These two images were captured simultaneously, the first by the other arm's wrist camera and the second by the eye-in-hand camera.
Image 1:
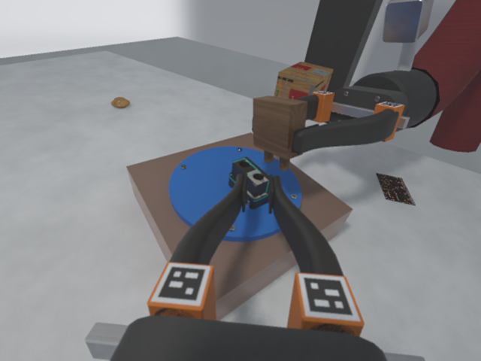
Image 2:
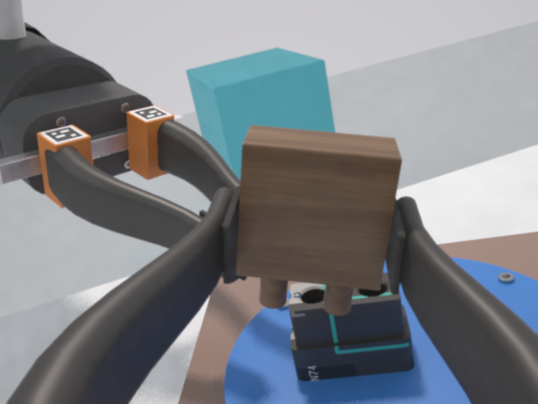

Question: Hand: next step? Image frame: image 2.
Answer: Tilt the held block's tail end 14° left, pivoting on its tip. Move the held block 13.4 mm right and 16.2 mm farther from the camera. Then guide it straight in.
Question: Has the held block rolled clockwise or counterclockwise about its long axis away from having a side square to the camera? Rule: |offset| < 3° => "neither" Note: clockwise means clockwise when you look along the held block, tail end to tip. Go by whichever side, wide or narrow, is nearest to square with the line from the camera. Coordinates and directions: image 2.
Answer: neither
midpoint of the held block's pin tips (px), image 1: [276, 164]
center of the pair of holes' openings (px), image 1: [251, 169]
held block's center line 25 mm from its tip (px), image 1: [277, 137]
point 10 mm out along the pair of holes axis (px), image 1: [253, 160]
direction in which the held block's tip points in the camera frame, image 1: [0.04, 0.88, 0.48]
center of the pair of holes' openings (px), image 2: [342, 291]
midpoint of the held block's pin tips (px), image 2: [304, 305]
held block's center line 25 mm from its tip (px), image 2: [311, 235]
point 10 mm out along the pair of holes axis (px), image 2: [338, 266]
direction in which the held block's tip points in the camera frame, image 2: [-0.06, 0.90, 0.42]
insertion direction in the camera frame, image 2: [0.19, 0.90, 0.39]
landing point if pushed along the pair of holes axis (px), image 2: [308, 325]
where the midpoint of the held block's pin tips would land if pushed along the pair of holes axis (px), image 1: [274, 171]
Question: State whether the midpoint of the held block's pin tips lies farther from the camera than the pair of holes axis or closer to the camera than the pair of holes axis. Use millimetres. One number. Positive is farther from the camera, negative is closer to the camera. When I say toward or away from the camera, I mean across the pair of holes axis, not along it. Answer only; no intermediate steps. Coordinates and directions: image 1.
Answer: +4.4
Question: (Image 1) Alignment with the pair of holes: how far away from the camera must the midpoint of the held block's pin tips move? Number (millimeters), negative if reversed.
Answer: -4.4
